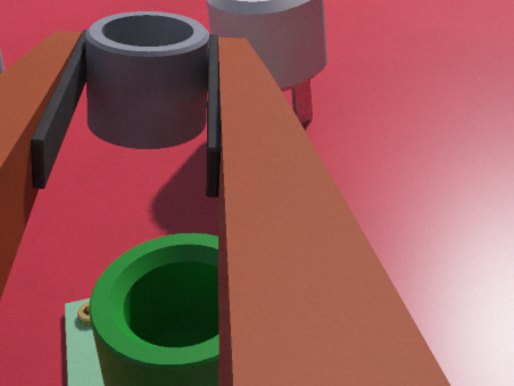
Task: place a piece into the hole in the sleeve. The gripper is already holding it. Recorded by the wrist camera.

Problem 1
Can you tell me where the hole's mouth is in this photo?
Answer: (179, 291)
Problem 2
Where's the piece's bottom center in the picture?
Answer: (146, 119)
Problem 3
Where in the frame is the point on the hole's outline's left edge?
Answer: (121, 301)
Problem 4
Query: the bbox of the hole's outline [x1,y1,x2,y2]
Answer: [121, 252, 237, 337]
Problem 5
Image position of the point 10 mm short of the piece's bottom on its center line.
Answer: (147, 60)
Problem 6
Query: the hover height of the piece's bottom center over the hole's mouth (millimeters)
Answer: 29.2 mm
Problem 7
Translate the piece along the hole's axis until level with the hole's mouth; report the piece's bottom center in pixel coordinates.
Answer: (170, 270)
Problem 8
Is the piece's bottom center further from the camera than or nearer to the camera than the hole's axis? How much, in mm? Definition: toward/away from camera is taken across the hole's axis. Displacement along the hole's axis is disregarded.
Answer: Further, 5.5 mm
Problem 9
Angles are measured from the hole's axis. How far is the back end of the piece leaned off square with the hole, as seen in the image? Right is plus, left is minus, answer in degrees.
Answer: 9°
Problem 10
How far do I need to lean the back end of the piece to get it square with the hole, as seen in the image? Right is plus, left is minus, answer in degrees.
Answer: -9°
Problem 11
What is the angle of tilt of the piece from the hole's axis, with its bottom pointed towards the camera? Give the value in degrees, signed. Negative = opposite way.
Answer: 2
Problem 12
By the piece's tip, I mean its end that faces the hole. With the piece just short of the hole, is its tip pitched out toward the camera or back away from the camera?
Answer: Out toward the camera
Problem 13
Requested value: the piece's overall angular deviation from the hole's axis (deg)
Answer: 9°
